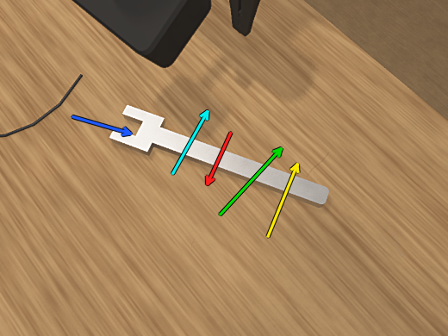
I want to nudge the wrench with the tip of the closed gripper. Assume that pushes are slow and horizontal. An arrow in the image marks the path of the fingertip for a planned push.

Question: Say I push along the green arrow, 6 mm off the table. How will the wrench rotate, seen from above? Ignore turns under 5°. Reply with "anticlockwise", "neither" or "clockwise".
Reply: anticlockwise
